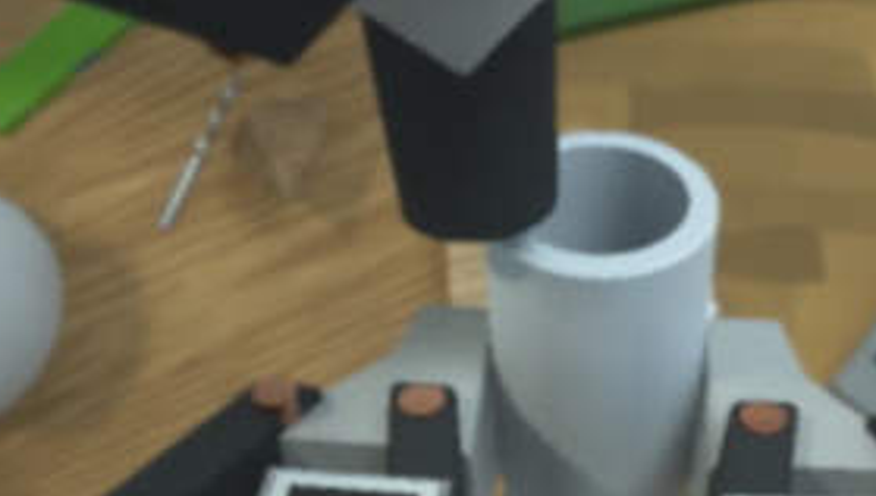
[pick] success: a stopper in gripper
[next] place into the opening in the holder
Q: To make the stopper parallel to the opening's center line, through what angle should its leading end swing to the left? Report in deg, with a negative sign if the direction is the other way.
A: 2
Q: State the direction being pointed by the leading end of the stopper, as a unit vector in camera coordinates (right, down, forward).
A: [0.07, 0.79, 0.61]
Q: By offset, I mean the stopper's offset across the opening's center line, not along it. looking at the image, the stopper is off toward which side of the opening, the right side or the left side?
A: the left side
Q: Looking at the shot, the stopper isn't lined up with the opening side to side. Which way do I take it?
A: Right
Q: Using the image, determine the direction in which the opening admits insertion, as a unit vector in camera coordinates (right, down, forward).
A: [0.03, 0.70, 0.71]
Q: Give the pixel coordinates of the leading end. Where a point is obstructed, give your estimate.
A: (479, 201)
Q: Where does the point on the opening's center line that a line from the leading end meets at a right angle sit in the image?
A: (599, 173)
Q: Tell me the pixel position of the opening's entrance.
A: (599, 196)
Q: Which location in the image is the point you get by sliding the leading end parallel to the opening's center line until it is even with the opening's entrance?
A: (481, 225)
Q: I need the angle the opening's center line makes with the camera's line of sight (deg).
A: 53
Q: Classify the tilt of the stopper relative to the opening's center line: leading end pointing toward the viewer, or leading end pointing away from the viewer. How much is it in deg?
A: 8° toward
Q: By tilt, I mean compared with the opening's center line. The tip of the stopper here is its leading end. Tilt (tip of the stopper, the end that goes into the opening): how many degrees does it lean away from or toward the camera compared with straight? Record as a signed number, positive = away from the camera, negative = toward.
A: -8°
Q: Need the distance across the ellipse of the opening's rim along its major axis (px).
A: 181
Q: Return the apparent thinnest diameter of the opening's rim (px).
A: 110
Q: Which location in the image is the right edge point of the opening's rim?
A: (689, 194)
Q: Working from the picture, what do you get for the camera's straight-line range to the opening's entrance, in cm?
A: 10.9 cm
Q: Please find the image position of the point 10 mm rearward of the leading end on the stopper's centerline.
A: (469, 104)
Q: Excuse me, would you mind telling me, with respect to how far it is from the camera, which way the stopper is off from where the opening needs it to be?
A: Too near the camera
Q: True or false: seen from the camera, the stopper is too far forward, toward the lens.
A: True
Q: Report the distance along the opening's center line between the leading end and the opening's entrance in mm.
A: 2.9 mm
